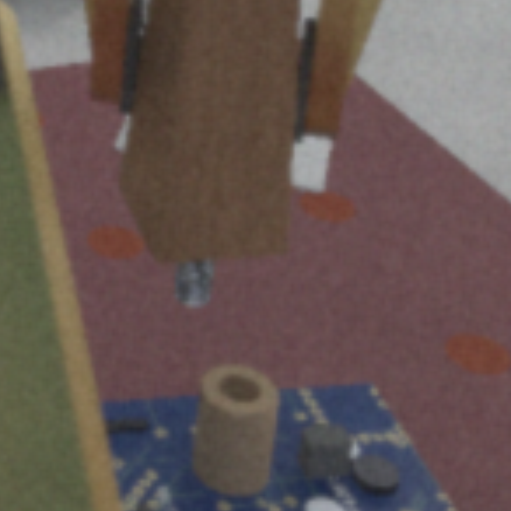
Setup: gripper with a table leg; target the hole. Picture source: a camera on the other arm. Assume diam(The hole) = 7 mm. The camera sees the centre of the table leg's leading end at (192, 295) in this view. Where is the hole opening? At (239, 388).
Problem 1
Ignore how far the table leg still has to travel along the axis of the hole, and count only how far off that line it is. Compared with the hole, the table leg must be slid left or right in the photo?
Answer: Right

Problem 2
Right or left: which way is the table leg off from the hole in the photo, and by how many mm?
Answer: Left, 9 mm

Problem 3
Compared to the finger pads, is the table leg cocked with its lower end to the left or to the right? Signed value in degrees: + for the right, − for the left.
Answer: 0

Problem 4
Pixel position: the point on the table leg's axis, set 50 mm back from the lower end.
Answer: (220, 28)

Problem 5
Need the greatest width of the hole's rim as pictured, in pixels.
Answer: 44 px

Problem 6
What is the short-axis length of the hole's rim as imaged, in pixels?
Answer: 27 px

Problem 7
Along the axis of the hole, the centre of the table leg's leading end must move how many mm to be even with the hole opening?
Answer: 17 mm

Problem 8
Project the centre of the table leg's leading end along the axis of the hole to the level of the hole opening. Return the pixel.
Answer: (182, 382)
